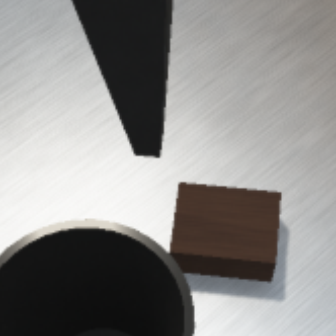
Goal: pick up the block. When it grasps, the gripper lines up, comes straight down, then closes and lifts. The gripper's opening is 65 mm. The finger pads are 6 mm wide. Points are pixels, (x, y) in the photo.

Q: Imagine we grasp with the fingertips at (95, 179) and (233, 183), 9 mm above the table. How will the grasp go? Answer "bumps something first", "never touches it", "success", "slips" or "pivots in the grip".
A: never touches it
